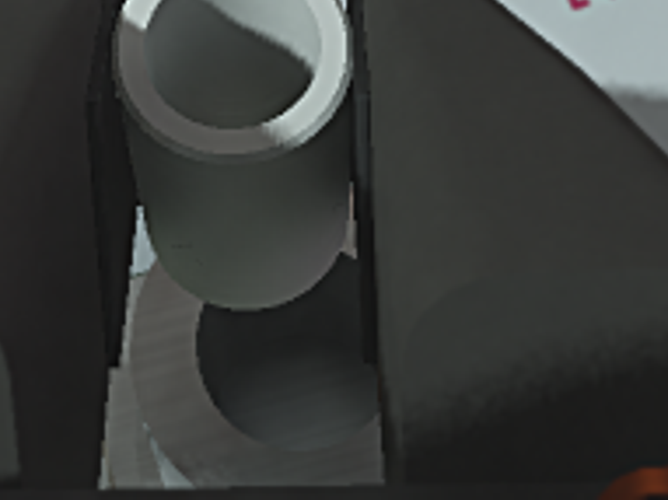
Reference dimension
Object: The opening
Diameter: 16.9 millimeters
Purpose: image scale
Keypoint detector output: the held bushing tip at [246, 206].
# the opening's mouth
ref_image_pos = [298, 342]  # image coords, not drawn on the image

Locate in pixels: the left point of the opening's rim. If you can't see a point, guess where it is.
[196, 351]
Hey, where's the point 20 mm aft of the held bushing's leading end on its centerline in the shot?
[235, 80]
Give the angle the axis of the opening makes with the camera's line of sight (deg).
17°
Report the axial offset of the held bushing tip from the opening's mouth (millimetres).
30.9 mm
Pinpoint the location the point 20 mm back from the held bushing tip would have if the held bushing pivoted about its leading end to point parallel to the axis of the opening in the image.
[231, 83]
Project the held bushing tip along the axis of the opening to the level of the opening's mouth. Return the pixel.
[263, 344]
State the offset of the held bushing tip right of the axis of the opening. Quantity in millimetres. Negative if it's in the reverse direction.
-2.9
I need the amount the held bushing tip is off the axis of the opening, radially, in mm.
2.9 mm
